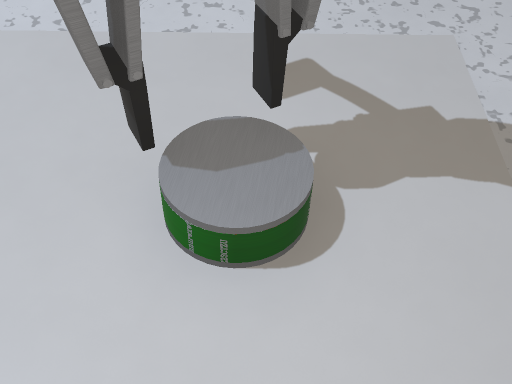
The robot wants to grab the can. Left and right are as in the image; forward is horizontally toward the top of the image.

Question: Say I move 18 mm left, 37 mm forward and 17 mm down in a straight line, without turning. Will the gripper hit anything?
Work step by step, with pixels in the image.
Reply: Path of the gripper's tip: [206, 115] to [181, 97]
Height above the table: 38 mm to 21 mm
Nothing is in the way.
Answer: No.
